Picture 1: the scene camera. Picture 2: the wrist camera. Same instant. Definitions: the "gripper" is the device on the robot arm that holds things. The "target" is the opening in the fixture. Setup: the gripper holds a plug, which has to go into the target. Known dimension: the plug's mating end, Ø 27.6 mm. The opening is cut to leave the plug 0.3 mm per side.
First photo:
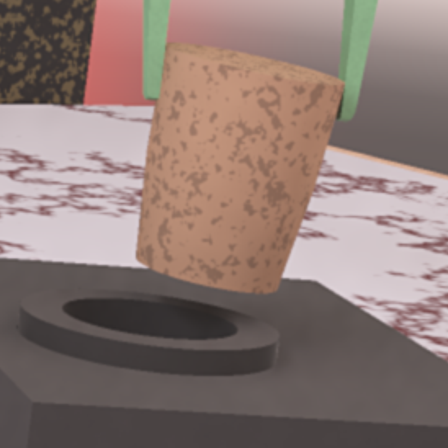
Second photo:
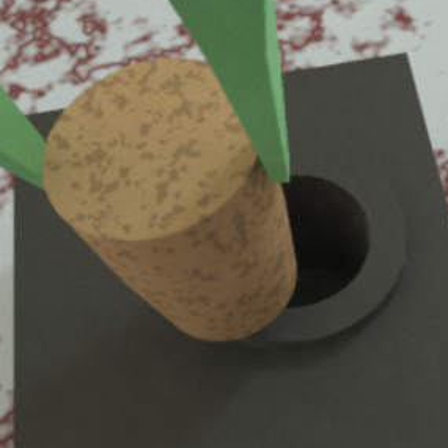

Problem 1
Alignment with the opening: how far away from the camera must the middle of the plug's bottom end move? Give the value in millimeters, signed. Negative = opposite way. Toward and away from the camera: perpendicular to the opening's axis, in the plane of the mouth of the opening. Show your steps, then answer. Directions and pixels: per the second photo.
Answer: The second photo: leading end at [227, 278], opening at [292, 238]
The first photo: leading end at [206, 272], opening at [149, 318]
Let g be the gap along the axis, d the offset away from the second photo's camera, and s the offset to the right in the second photo
s ≈ -12.8 mm
In the second photo it looks -4.1 mm out along the axis: 0.55 g + 0.83 d + 0.07 s = -4.1
In the first photo it looks 8.5 mm out along the axis: 0.98 g - 0.18 d - 0.09 s = 8.5
Solving: g = 6.1 mm, d = -7.9 mm
=> +7.9
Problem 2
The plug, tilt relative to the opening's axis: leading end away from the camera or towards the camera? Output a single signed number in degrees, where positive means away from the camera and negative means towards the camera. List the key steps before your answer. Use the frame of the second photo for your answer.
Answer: If it were straight, the plug would be seen about 32° from end-on
It's seen about 34° from end-on
Its upper end leans 34 - 32 = 2° away from the camera, so its leading end points towards the camera
=> -2
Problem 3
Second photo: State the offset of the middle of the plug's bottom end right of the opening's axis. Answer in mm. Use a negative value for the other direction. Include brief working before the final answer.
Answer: Leading end at [227, 278], opening at [292, 238]
Gap along the axis ≈ 6.2 mm
Pushed straight in, it lands at [234, 295]
Its miss has a component of 72.2 px left
Scale that way ≈ 5.63 px/mm
Offset = 72.2 / 5.63 = 12.8 mm
=> -12.8
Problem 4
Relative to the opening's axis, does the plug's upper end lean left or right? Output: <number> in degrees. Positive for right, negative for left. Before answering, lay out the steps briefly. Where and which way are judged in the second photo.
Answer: Leading end at [227, 278]
30 mm back along its center line: [163, 167]
If it were straight, that would be at [183, 167]
The difference has a component of 18.7 px left
At about 7.54 px/mm, that's 18.7 / 7.54 = 2.5 mm
Its upper end leans asin(2.5 / 30) = 5° that way, so its leading end points right
=> -5
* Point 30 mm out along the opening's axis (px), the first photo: [175, 131]
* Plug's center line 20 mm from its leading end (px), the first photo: [234, 153]
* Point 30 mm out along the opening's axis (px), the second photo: [267, 127]
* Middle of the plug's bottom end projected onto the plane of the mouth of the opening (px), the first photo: [201, 309]
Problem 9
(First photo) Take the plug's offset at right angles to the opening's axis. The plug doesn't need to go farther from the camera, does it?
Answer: No, it doesn't.
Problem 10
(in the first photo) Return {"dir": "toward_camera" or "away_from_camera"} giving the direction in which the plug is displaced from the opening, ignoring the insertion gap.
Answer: {"dir": "away_from_camera"}
